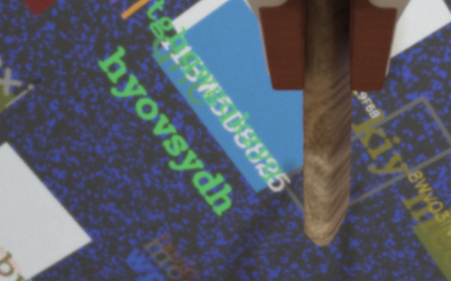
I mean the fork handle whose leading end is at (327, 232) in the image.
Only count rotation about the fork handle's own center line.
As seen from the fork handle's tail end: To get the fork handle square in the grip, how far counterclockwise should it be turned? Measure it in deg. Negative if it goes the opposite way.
19.0
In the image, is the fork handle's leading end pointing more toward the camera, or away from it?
Away
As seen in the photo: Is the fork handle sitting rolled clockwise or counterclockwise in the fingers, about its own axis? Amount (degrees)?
19.0 degrees clockwise
